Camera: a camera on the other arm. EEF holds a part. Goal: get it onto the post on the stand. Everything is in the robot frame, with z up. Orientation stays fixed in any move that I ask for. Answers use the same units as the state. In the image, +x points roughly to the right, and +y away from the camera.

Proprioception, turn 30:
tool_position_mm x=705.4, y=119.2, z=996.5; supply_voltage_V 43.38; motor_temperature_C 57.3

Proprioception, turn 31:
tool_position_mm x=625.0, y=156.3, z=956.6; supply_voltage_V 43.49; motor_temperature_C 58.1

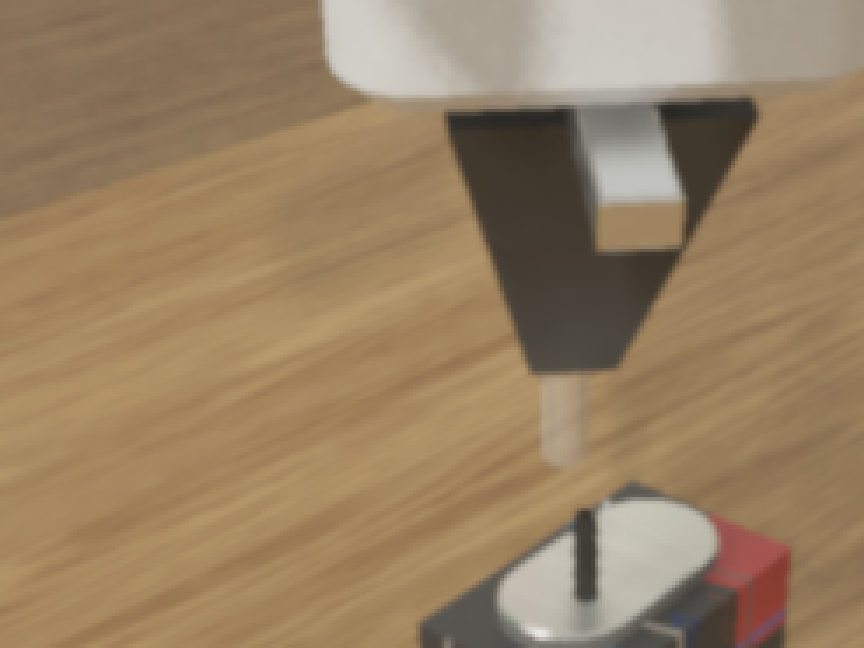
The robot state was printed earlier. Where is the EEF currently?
x=625.0, y=156.3, z=956.6
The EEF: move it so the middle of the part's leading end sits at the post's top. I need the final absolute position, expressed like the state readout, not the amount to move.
x=627.7, y=156.9, z=946.0
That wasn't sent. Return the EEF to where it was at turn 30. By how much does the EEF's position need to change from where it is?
x=80.4, y=-37.1, z=39.9
